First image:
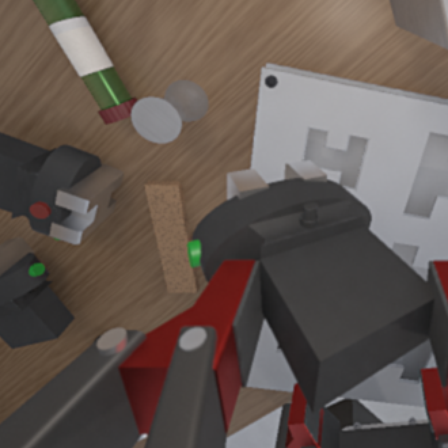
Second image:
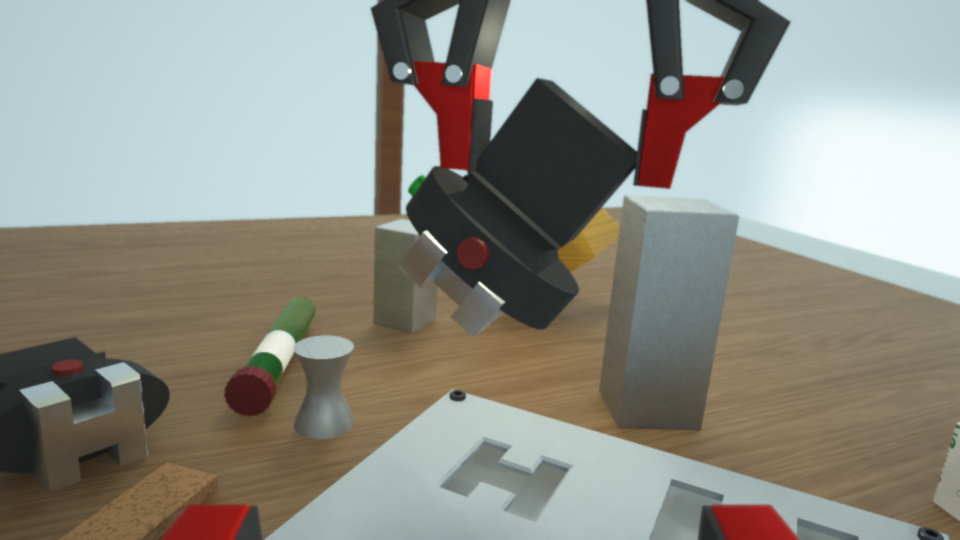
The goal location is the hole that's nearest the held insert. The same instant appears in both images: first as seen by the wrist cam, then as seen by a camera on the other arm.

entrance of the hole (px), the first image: [332, 160]
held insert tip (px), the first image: [268, 201]
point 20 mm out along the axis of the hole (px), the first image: [331, 179]
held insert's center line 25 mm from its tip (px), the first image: [298, 240]
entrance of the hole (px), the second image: [506, 474]
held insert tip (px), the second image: [455, 290]
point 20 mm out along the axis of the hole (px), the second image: [511, 418]
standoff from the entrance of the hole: 55.1 mm
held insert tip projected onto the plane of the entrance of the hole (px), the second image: [447, 444]
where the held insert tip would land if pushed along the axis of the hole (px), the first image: [288, 143]

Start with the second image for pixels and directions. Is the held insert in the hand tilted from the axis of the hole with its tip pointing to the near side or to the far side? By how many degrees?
far side, 11°

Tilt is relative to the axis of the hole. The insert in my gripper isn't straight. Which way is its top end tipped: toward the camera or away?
Toward the camera.

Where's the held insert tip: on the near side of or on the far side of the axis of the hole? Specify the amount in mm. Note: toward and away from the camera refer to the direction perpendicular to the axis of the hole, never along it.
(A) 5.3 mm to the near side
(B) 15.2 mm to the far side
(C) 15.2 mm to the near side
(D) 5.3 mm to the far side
B

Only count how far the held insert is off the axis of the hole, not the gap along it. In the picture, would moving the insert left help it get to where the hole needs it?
No

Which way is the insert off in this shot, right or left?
It's off to the left.

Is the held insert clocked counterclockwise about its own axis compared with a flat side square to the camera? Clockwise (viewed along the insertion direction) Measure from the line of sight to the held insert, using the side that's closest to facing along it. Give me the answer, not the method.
no

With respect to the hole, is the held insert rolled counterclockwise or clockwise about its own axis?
counterclockwise

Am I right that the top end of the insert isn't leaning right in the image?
No

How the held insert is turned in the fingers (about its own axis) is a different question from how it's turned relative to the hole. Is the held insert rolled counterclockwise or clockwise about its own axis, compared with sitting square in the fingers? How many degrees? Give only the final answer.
clockwise, 8°

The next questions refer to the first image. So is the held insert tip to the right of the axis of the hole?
no
